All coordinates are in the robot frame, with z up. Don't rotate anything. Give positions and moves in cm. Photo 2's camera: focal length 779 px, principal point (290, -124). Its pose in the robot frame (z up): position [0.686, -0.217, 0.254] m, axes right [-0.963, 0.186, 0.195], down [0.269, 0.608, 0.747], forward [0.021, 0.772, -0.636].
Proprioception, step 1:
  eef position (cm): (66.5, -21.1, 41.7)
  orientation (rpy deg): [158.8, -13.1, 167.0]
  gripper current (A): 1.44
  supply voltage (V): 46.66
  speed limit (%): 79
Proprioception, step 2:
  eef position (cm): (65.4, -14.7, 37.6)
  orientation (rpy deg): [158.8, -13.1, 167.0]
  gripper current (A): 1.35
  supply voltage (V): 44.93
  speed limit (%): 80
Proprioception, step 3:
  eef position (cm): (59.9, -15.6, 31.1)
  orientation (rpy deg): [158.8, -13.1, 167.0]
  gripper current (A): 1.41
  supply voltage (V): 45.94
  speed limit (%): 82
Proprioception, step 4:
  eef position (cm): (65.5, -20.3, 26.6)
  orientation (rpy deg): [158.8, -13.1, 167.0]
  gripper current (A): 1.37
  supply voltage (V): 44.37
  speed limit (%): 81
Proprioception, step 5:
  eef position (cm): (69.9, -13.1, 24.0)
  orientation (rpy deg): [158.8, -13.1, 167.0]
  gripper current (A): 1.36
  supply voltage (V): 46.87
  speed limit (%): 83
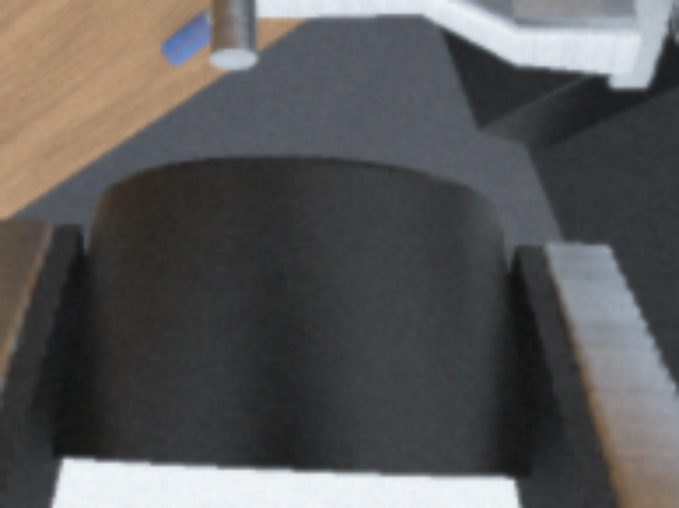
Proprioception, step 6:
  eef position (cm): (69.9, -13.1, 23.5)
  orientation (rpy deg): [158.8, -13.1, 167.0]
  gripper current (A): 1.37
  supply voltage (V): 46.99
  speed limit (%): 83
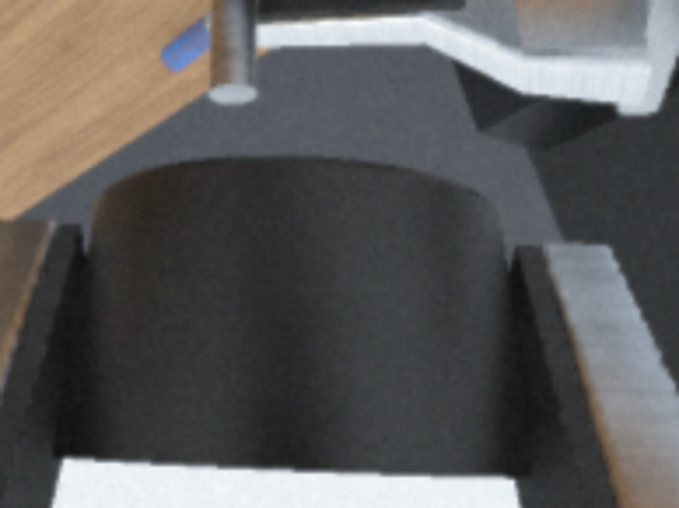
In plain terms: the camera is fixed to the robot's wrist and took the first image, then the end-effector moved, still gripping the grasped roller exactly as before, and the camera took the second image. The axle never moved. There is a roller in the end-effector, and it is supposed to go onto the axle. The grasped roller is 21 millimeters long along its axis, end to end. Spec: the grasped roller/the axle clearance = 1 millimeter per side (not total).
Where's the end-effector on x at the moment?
69.9 cm

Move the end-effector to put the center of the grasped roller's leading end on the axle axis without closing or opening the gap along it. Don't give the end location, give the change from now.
(0.6, -0.2, -0.1)

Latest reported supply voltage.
46.99 V

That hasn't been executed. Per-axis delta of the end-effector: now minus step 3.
(10.0, 2.5, -7.6)
